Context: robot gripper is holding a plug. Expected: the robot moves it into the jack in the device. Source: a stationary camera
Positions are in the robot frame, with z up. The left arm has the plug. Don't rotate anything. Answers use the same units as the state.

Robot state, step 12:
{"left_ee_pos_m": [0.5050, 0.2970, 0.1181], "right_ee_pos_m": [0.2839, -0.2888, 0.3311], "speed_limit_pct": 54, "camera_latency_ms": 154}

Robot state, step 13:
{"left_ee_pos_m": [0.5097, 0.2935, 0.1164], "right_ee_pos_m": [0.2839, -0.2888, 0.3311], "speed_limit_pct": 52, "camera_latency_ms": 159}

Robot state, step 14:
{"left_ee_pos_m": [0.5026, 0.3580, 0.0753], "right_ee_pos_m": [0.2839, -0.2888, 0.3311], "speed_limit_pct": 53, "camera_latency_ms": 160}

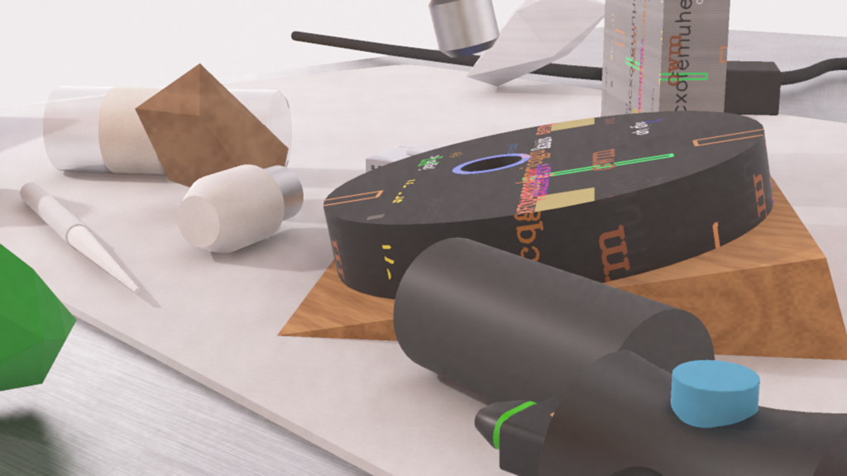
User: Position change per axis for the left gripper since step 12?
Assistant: [-0.0024, 0.0610, -0.0428]
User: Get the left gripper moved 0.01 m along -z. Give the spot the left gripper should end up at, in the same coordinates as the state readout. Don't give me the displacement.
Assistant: [0.5026, 0.3580, 0.0653]
